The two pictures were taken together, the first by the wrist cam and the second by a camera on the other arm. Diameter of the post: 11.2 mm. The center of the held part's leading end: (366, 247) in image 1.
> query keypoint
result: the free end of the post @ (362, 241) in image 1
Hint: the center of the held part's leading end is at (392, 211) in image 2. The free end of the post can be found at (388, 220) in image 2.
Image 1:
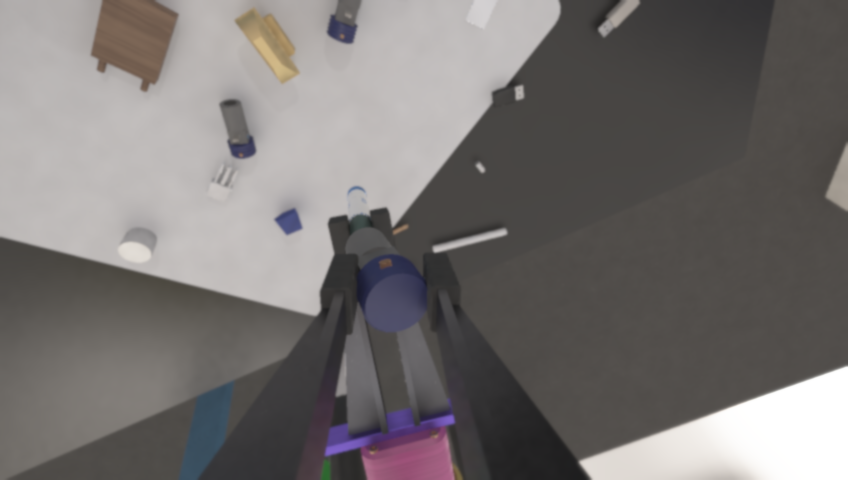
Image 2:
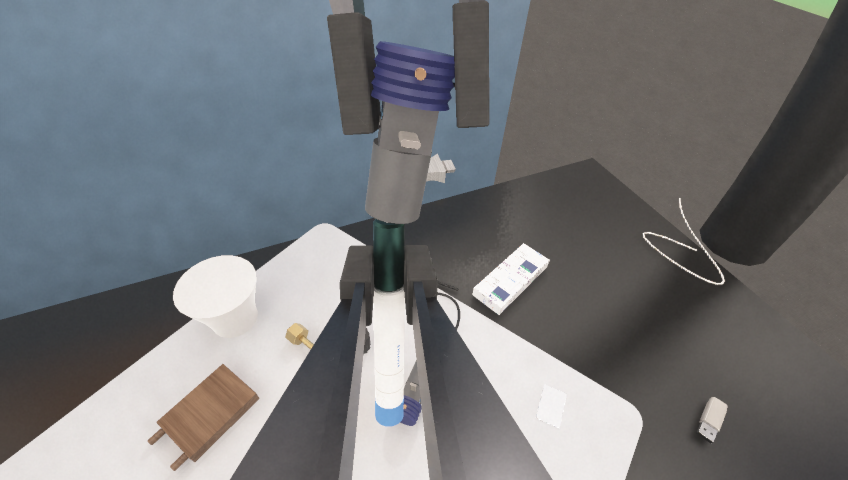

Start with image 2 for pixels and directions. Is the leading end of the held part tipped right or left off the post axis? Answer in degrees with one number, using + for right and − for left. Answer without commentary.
-8

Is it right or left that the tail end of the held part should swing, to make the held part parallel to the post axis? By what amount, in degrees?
left, 8 deg

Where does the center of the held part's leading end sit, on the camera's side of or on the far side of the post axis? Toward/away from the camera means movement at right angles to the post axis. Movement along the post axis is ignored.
camera's side

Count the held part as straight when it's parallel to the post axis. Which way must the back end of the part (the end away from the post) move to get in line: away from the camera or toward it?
Away from the camera

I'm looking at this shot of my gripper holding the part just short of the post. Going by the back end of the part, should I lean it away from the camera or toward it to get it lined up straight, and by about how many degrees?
Away from the camera, 4°

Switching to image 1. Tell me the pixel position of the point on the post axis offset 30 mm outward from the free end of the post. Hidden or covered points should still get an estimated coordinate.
(366, 266)

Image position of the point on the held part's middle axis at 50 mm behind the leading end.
(396, 301)

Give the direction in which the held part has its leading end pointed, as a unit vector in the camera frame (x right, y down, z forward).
[-0.33, -0.36, 0.87]

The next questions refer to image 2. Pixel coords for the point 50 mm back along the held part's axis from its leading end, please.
(417, 54)

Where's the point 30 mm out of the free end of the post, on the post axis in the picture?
(388, 133)

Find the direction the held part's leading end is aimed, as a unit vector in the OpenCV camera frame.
[-0.18, 0.87, 0.45]

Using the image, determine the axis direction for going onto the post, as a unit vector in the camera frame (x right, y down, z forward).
[-0.03, 0.91, 0.41]

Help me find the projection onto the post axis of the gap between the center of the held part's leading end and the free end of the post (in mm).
3.7 mm

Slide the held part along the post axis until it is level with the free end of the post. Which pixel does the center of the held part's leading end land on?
(392, 221)

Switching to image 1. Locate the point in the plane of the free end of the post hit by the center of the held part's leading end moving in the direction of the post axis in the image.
(366, 244)
